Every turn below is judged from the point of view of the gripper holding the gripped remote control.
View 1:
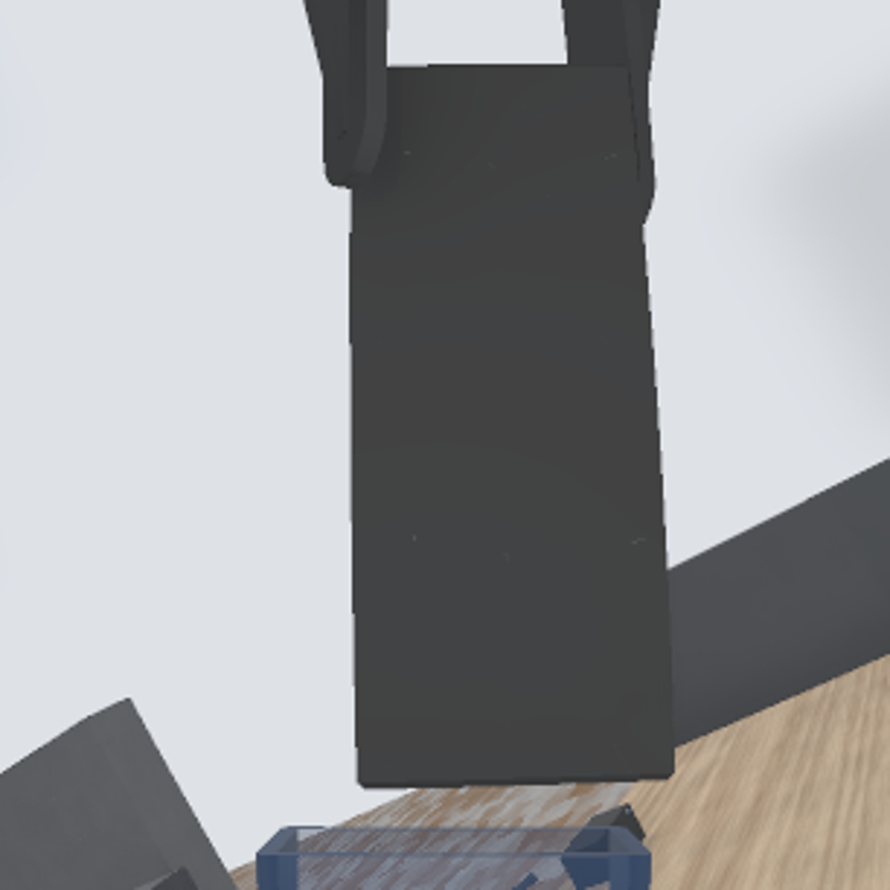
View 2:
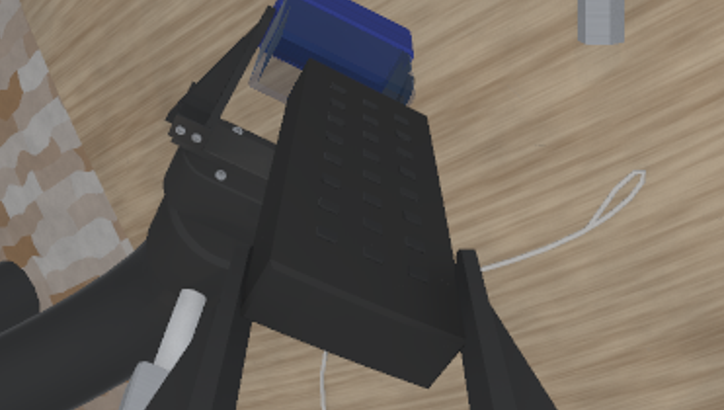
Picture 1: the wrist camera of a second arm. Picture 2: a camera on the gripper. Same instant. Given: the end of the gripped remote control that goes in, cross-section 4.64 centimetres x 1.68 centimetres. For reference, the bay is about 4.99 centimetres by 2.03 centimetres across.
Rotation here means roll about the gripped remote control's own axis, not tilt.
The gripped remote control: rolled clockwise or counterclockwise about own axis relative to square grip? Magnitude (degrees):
Clockwise, 27.3°
